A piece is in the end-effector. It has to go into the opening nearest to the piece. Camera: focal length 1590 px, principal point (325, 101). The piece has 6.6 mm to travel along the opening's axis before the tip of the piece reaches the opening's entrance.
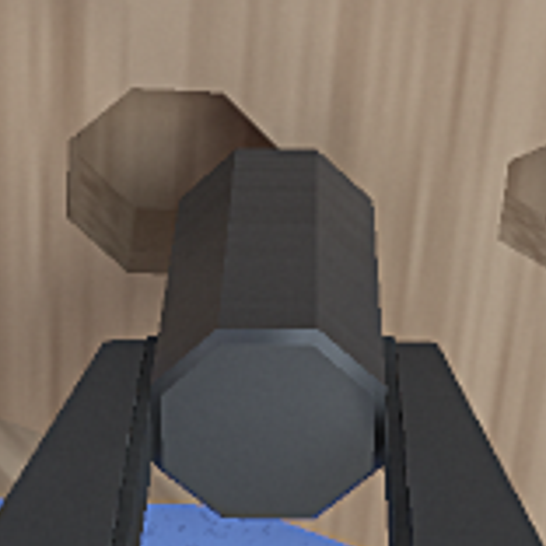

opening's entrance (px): (174, 185)
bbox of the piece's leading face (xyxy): [189, 153, 363, 303]
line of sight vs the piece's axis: 30°
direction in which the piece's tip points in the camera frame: [-0.01, -0.43, 0.90]
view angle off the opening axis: 30°
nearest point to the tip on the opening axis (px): (171, 212)
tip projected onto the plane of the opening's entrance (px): (275, 202)
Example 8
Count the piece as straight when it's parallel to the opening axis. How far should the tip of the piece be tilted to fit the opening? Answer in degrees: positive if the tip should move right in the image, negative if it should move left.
-2°
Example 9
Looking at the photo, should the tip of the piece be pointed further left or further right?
It should be pointed further left.
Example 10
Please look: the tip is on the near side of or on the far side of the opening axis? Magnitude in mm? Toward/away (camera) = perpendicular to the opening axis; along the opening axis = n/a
far side, 2.2 mm
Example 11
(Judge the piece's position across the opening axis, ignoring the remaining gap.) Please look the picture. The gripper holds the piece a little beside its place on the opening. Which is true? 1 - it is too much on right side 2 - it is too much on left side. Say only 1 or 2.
1
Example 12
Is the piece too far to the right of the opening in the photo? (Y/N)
Y
